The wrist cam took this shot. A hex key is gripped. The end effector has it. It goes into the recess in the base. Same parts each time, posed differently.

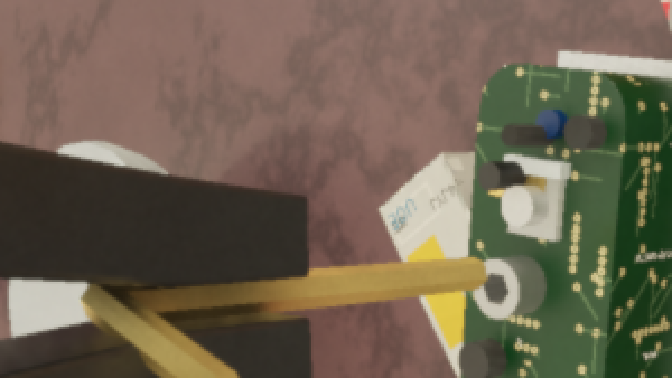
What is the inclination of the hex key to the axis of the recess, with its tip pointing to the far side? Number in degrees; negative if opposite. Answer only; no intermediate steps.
0.7

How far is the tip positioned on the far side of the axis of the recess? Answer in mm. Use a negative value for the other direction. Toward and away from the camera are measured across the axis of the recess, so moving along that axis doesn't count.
-4.7
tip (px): [476, 273]

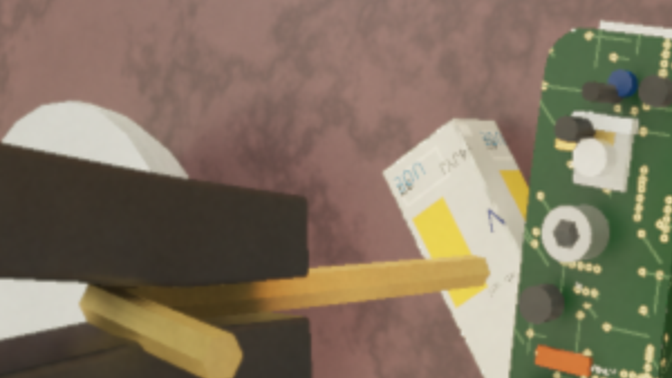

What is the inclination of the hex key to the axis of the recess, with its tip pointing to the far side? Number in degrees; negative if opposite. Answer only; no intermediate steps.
-8.0
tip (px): [479, 270]

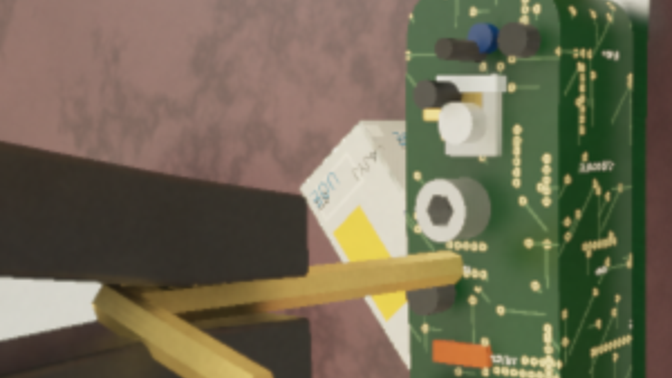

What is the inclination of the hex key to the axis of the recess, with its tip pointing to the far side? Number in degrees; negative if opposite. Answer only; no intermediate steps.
1.2

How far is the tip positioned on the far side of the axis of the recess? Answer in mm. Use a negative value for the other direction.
-2.2
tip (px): [452, 267]

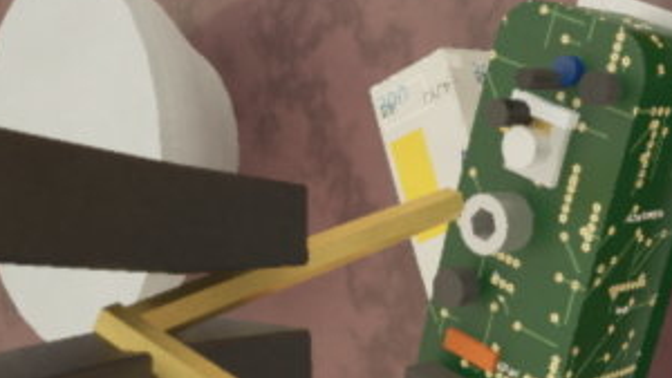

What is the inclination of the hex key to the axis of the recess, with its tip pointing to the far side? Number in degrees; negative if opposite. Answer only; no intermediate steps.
3.1

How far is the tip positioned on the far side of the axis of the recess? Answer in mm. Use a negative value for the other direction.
-1.9
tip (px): [453, 202]

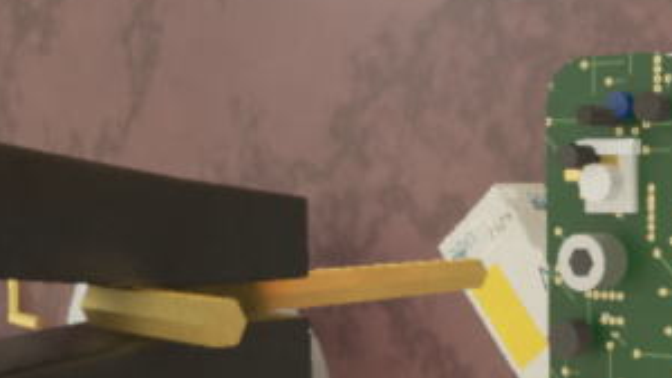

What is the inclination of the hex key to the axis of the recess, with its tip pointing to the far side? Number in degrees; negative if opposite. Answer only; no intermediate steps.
0.0

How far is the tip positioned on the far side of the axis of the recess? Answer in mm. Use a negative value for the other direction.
0.0
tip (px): [476, 272]

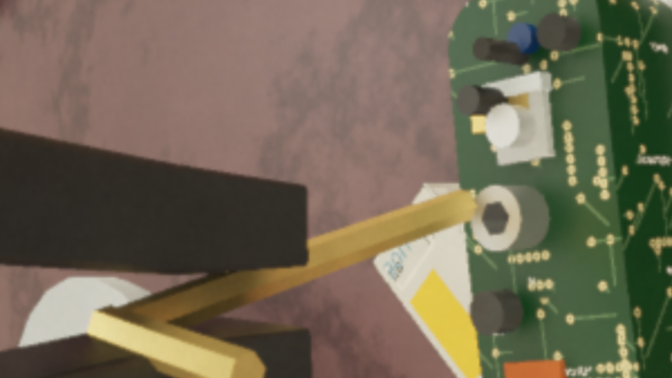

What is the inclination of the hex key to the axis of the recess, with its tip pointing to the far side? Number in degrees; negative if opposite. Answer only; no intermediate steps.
1.5

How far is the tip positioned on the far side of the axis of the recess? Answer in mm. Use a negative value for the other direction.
4.9
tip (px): [465, 204]

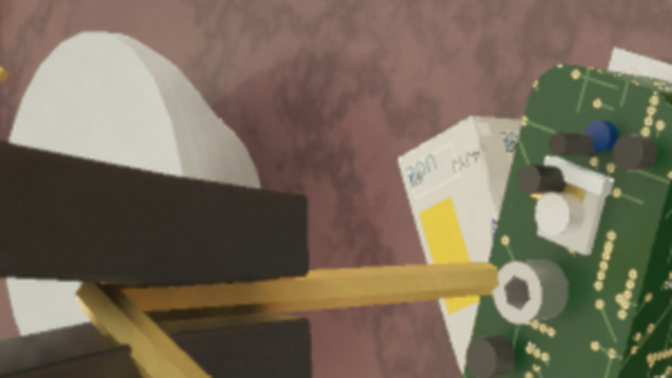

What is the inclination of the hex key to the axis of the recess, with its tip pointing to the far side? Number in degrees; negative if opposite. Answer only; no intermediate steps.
-3.3

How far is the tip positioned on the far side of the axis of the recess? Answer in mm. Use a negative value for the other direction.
-1.8
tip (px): [489, 277]
